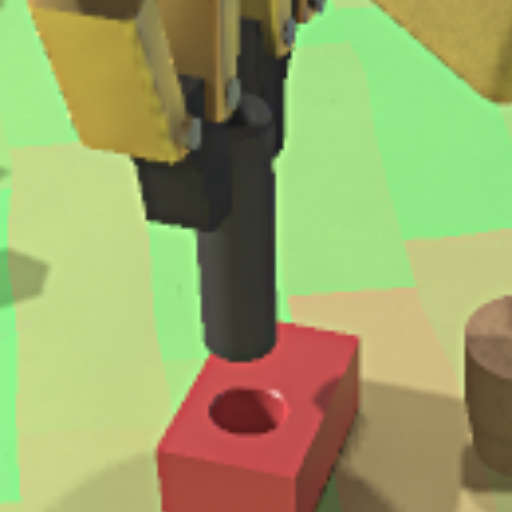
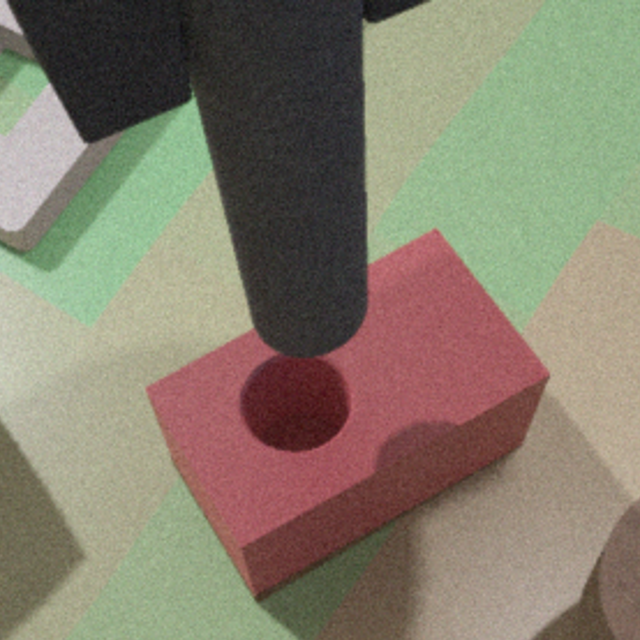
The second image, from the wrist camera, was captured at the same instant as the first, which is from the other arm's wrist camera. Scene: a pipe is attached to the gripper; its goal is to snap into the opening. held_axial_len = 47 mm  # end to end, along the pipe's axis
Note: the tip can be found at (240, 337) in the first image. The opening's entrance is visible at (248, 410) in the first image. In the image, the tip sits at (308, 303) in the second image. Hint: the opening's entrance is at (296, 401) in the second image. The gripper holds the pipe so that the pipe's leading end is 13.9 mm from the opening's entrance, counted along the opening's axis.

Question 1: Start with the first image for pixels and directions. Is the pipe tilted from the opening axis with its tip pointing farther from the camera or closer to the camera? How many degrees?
farther, 5°
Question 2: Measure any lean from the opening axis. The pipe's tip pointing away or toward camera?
away
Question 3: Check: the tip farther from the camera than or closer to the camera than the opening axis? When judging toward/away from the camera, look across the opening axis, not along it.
farther
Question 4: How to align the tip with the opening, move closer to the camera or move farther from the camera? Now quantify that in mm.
closer, 4 mm
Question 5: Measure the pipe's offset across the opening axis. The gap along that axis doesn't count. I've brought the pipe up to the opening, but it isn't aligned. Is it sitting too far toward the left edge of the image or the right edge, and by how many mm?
The left edge, 1 mm
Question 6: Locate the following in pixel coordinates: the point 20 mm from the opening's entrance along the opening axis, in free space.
(243, 323)
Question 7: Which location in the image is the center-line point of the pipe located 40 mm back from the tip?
(232, 150)
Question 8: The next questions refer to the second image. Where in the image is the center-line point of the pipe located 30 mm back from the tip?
(277, 75)
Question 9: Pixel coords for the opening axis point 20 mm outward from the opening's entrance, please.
(287, 295)
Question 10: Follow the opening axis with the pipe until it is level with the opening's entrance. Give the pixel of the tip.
(312, 375)
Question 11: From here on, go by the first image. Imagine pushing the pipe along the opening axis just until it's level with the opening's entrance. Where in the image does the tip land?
(243, 396)
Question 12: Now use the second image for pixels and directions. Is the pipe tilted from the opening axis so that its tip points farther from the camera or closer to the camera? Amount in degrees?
farther, 4°
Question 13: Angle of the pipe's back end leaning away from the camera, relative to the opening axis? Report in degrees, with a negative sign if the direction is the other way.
-4
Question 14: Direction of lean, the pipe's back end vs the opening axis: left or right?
left
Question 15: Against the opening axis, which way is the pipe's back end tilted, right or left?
left
